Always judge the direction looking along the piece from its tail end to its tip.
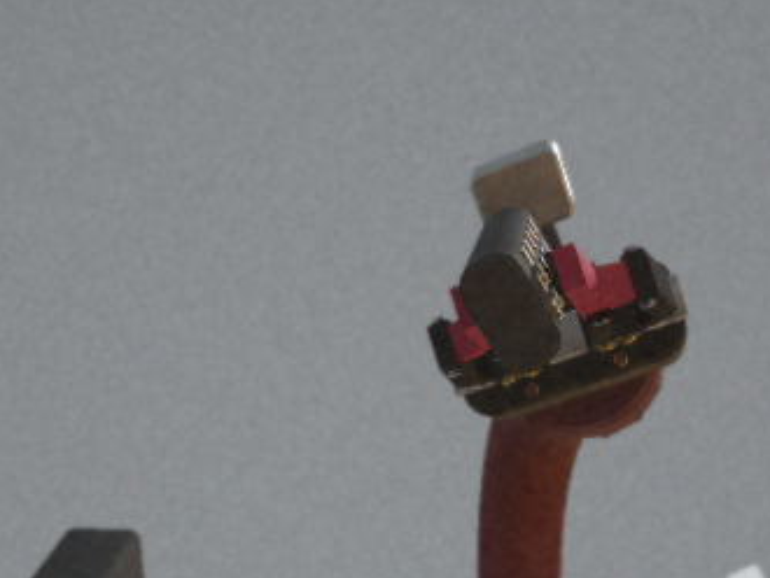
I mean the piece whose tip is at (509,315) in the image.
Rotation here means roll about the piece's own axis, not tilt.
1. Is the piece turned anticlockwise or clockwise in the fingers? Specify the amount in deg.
11° clockwise
